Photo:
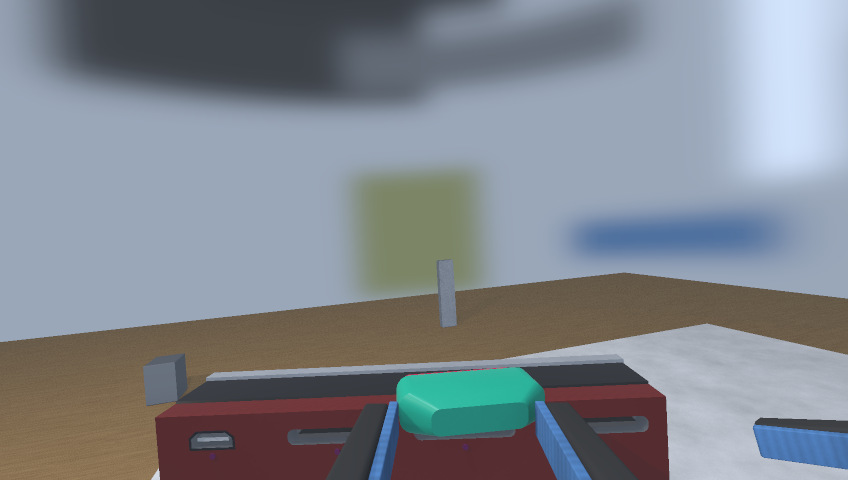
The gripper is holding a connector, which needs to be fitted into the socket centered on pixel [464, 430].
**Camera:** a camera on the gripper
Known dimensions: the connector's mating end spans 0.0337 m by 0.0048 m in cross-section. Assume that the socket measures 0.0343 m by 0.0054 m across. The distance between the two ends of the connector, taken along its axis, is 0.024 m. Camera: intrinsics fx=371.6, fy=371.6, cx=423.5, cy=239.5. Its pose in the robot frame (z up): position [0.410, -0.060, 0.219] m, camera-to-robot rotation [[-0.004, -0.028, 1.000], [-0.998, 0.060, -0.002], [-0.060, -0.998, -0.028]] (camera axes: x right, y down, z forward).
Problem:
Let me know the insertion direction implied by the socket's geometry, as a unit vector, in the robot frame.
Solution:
[1.00, -0.04, 0.00]

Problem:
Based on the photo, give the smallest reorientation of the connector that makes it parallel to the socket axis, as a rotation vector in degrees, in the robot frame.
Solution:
[0, 1, -10]

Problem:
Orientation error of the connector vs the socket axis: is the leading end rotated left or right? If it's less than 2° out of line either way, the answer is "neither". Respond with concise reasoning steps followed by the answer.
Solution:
Leading end at (457, 378)
20 mm back along its center line: (475, 410)
If it were straight, that would be at (462, 410)
The difference has a component of 13.6 px right
At about 3.98 px/mm, that's 13.6 / 3.98 = 3.4 mm
Its rear end leans asin(3.4 / 20) = 10° that way, so its leading end points left
So: Left

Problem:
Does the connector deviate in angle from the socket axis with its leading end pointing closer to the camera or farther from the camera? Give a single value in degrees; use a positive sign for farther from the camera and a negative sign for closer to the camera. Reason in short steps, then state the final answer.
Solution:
Leading end at (457, 378)
20 mm back along its center line: (475, 410)
If it were straight, that would be at (462, 410)
The difference has a component of 1.9 px farther from the camera
At about 3.92 px/mm, that's 1.9 / 3.92 = 0.5 mm
Its rear end leans asin(0.5 / 20) = 1° that way, so its leading end points closer to the camera
So: -1

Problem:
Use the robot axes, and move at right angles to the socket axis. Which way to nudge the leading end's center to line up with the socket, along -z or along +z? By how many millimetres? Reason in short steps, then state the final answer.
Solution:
Move right ≈ -0.1 mm, along [-0.04, -1.00, 0.07]
Move farther from the camera ≈ 23.1 mm, along [0.00, -0.07, -1.00]
z: -0.1 × 0.07 + 23.1 × -1.0 = -23.1 mm
So: 23.1 mm -z

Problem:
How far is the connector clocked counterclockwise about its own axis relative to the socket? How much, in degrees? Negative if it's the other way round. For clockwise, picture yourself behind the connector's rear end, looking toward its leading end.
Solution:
-2

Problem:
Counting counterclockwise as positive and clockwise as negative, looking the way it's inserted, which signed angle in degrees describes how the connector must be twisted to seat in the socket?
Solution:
2°

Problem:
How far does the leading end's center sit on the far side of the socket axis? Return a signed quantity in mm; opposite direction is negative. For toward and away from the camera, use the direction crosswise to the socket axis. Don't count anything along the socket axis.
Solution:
-23.1

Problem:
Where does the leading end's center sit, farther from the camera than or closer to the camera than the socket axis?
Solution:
Closer

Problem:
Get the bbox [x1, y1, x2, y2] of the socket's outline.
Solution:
[414, 421, 515, 440]

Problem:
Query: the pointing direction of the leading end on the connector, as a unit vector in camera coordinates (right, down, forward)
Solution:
[-0.14, -0.03, 0.99]

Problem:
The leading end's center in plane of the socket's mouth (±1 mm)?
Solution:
No

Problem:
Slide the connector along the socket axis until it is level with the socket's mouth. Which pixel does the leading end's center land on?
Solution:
(455, 363)
